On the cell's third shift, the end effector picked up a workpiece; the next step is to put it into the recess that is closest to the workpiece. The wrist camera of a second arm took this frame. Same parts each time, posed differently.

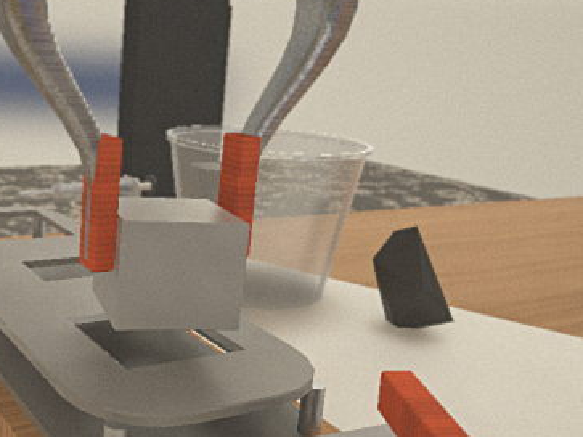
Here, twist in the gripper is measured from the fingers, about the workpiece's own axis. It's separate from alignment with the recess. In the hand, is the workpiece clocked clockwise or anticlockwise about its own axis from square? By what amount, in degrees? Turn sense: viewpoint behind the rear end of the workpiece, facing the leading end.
15.6° clockwise
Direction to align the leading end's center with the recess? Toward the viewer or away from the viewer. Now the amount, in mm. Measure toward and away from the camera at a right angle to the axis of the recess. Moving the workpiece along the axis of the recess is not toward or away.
5.8 mm away
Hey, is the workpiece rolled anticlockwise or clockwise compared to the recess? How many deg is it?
15.6° clockwise

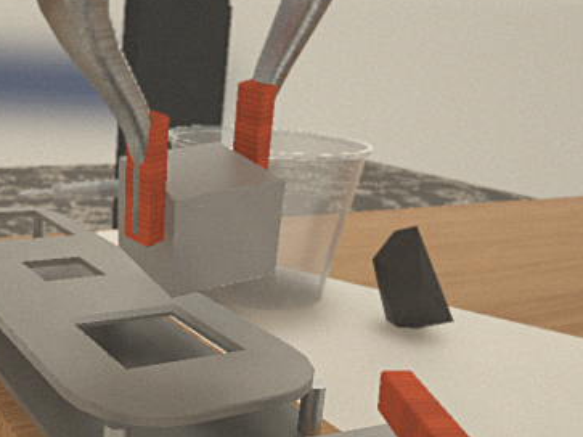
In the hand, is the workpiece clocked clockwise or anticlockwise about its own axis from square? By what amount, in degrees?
17.7° clockwise
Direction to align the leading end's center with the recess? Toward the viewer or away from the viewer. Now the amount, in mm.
5.1 mm toward
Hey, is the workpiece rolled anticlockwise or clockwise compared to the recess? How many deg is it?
1.8° clockwise

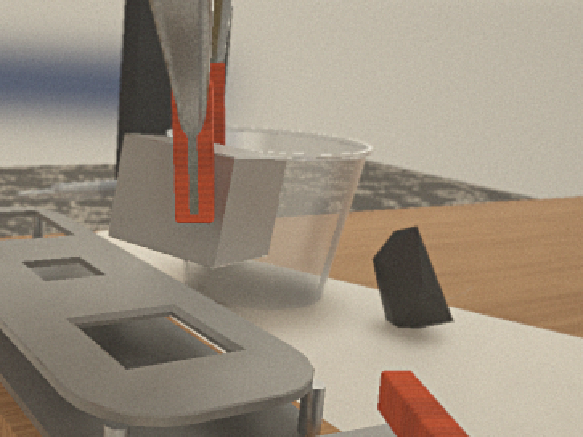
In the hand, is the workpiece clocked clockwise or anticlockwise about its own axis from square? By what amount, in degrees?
25.1° clockwise
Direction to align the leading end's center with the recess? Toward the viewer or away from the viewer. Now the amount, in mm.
0.6 mm away
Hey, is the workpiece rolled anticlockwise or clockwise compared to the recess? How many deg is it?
27.4° anticlockwise

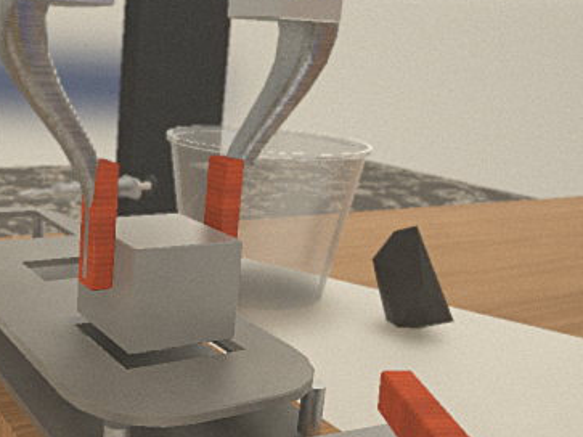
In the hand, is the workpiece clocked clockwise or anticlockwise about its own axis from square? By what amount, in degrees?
0.0°
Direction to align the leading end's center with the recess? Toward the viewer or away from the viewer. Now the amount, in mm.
0.0 mm
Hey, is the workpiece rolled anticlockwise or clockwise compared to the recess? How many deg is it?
0.0°

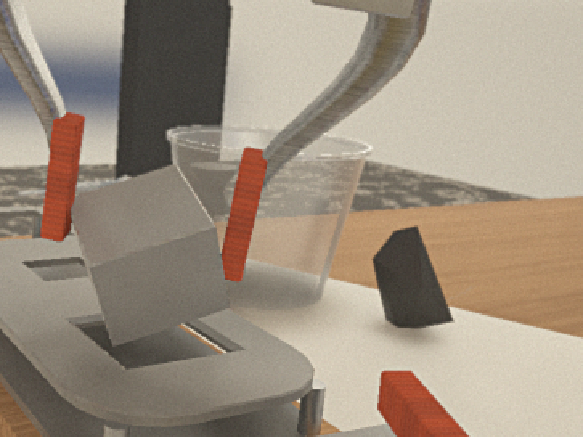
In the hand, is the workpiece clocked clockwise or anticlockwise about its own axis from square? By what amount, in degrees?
28.6° anticlockwise
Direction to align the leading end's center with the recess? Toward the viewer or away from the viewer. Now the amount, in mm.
0.0 mm
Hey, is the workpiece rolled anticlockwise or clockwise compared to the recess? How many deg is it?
15.0° clockwise

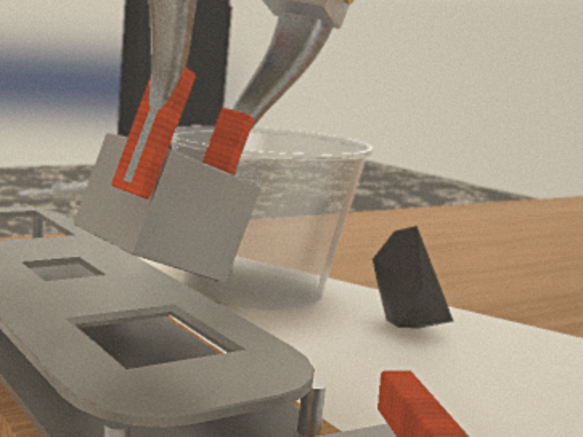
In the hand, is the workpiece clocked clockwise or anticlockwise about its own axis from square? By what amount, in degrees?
26.8° clockwise
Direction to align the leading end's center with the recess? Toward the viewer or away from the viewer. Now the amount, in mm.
0.9 mm toward
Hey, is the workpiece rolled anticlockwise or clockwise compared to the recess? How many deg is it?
3.1° anticlockwise

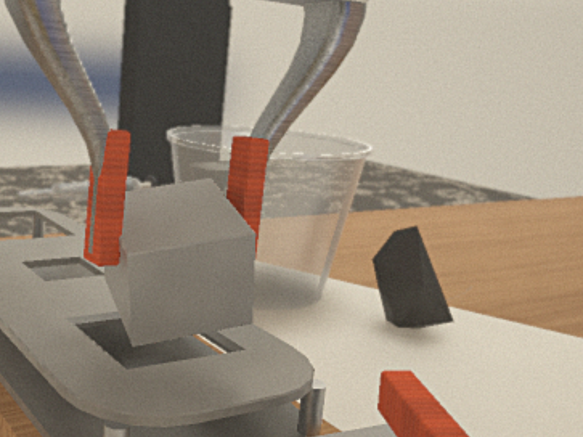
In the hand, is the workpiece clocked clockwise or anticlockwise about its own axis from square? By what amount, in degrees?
11.9° clockwise
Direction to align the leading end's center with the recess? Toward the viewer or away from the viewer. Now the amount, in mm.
1.9 mm away
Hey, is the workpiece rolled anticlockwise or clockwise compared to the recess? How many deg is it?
13.9° clockwise
